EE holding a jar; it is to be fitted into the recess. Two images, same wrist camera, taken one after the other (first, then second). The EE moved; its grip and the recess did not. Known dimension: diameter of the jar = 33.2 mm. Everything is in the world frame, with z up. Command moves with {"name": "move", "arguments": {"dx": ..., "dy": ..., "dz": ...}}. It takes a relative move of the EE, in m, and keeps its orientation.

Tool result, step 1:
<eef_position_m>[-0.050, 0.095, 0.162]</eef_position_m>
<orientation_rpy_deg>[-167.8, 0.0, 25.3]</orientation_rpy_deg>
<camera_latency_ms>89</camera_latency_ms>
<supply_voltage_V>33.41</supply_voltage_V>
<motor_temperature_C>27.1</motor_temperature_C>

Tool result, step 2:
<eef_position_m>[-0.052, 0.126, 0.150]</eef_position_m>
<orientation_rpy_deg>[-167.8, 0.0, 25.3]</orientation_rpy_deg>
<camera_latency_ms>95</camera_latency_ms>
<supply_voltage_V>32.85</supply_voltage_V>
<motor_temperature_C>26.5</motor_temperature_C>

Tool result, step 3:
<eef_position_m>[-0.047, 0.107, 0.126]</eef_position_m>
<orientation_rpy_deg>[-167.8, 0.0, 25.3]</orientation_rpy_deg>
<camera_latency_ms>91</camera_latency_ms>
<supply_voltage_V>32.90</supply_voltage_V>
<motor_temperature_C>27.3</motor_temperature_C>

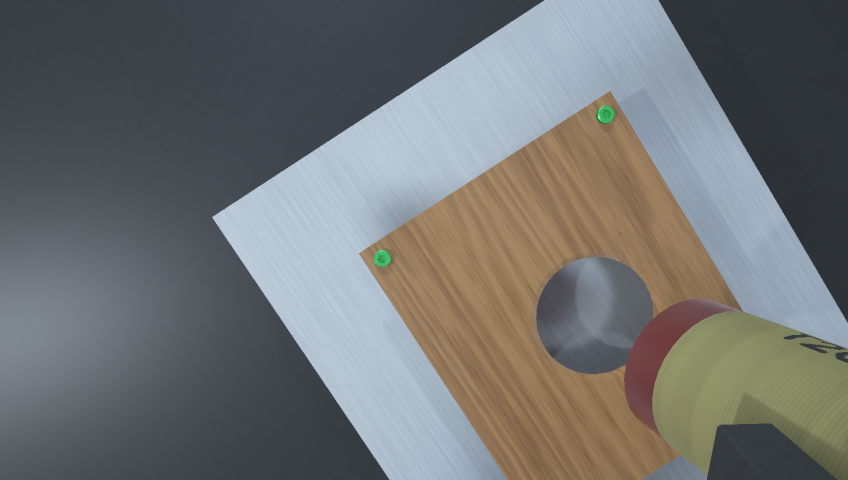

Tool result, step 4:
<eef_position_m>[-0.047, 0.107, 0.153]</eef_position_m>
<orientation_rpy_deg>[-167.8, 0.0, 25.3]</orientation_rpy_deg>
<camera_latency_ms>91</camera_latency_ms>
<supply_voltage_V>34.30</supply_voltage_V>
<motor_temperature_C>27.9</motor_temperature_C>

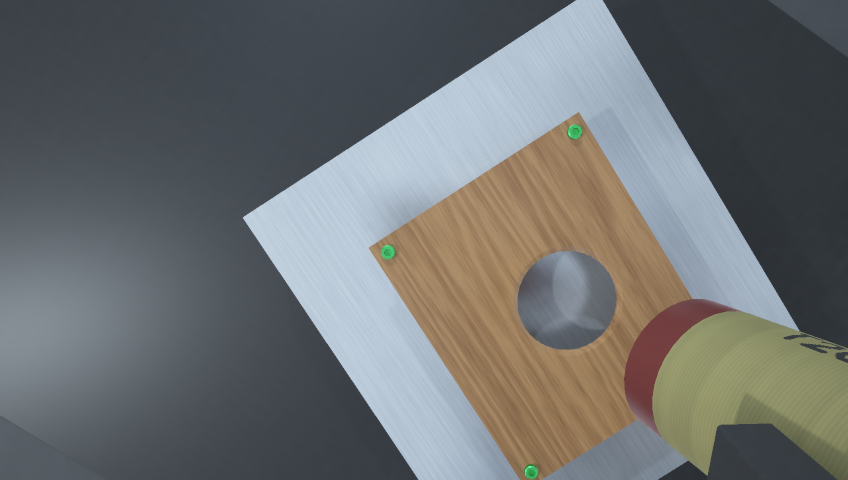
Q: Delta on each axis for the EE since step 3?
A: [0.000, 0.000, 0.027]
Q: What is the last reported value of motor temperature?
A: 27.9 C
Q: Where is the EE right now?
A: [-0.047, 0.107, 0.153]
